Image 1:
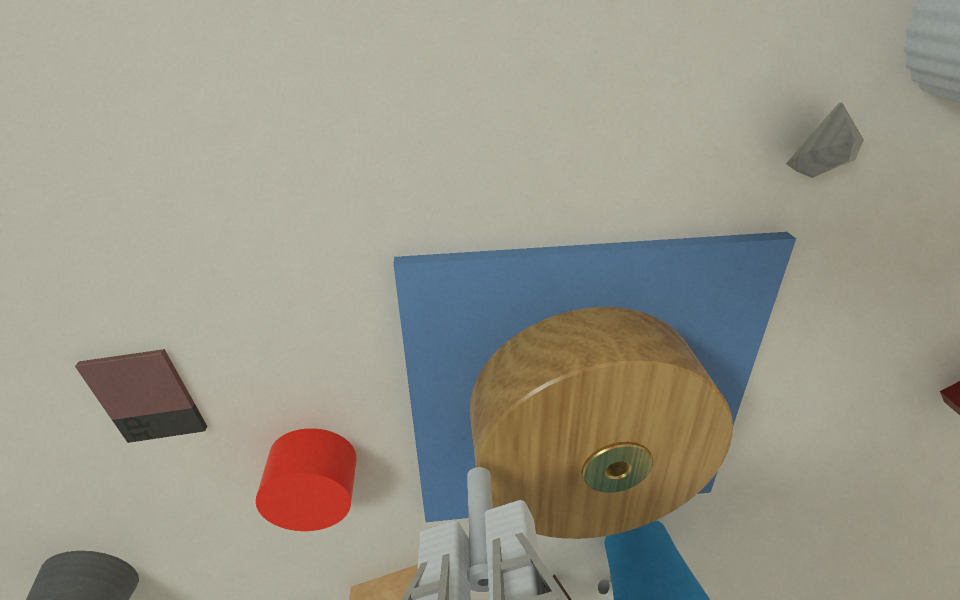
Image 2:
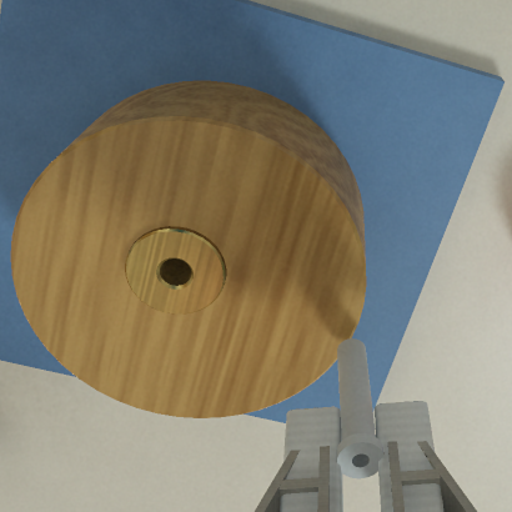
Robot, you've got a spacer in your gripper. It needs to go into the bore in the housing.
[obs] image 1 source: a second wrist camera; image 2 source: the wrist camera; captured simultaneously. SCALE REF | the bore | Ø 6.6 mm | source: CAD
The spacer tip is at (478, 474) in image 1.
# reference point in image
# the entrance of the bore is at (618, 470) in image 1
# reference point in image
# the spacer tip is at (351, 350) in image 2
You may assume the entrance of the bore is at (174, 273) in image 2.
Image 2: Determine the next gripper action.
Tilt the spacer's tail end 3° left, pivoting on its tip. Move the spacer 39.8 mm left and 10.3 mm closer to the camera. Then slide it straight in.
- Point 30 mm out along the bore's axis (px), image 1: (657, 572)
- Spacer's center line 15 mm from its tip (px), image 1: (481, 525)
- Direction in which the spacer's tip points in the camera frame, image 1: [-0.05, -0.55, 0.83]
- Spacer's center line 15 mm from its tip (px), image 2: (355, 401)
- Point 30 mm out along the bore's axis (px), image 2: (129, 374)
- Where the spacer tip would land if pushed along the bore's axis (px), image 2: (351, 344)
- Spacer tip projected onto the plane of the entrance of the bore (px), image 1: (478, 468)
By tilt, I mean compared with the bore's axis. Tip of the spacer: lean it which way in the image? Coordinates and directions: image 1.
Left
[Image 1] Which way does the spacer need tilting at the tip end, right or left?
Left
